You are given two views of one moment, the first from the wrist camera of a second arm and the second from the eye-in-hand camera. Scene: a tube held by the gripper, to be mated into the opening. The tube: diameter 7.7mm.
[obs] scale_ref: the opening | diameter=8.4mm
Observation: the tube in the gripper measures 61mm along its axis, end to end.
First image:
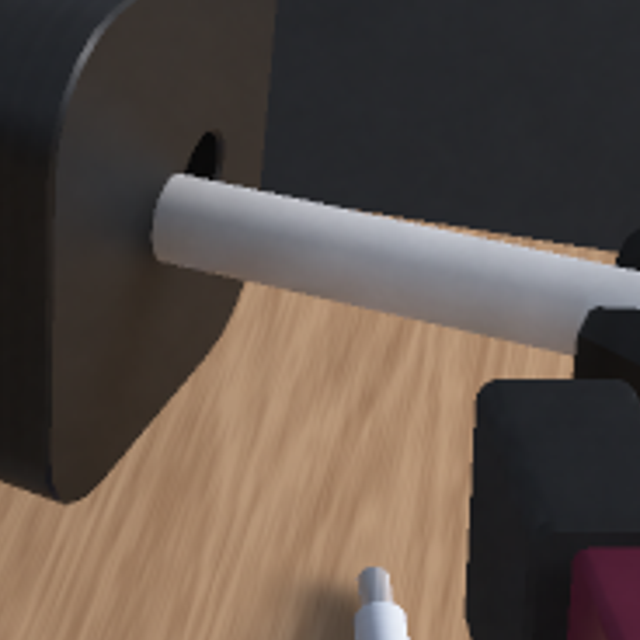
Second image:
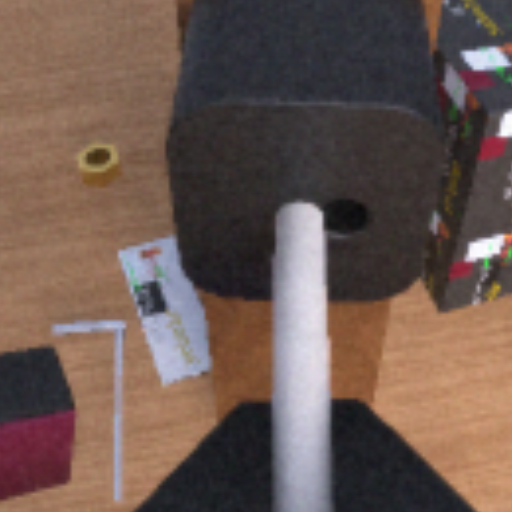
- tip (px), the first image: (171, 217)
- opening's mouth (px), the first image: (201, 179)
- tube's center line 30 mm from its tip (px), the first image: (506, 292)
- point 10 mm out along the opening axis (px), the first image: (304, 210)
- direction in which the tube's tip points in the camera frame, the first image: [-0.91, -0.23, 0.35]
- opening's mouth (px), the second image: (343, 218)
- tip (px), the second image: (299, 220)
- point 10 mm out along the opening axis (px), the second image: (344, 265)
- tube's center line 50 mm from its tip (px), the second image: (302, 491)
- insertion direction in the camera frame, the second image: [-0.01, -0.84, 0.54]
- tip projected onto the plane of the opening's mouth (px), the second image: (299, 217)
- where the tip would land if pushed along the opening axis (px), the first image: (166, 216)
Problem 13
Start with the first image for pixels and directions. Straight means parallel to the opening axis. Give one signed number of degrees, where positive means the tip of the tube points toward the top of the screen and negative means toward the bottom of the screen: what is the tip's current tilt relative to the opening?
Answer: -5
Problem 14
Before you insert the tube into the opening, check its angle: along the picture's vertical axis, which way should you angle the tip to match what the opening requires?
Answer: Up
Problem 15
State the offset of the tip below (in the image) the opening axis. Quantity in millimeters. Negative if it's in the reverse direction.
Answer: 4.0
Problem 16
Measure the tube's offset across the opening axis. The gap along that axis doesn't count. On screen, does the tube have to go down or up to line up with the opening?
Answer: Up
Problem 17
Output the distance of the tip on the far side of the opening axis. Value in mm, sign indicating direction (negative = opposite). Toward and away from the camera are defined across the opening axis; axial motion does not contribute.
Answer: -5.8
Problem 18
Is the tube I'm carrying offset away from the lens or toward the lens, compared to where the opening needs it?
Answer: It's offset toward the lens.
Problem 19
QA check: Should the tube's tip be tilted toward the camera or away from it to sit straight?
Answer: The tip should be tilted 2° toward the camera.
